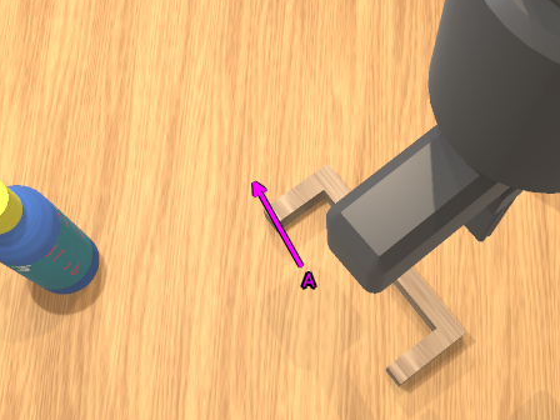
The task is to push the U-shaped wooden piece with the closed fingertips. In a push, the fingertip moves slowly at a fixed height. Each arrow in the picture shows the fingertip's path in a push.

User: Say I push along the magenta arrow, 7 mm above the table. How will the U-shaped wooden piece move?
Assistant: It slides, and turns clockwise by about 15° (seen from above).
